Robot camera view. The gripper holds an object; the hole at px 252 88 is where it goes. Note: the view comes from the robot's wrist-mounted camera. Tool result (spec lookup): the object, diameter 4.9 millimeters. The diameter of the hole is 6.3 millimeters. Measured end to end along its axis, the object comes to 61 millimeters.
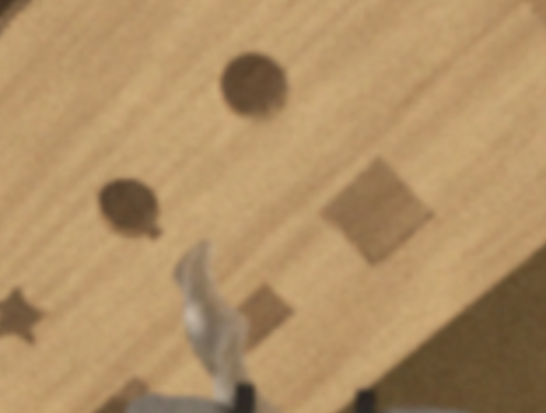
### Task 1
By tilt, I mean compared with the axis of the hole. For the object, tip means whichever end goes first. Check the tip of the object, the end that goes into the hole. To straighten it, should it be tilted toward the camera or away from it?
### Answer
Away from it
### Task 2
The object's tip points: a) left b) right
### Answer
a
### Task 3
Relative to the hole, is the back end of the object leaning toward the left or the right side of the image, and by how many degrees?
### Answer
Toward the right side, 16 degrees
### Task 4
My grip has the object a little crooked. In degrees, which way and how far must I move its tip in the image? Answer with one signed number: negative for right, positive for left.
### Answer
-16°
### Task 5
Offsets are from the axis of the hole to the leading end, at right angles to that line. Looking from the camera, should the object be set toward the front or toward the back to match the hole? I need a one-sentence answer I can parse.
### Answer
It should be set toward the front.
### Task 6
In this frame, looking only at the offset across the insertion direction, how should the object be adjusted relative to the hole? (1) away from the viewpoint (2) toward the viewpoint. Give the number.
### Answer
2
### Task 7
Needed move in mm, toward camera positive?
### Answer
7.5 mm
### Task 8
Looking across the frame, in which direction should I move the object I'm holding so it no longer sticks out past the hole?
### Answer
To the right.
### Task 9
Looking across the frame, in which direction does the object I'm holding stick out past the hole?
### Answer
To the left.
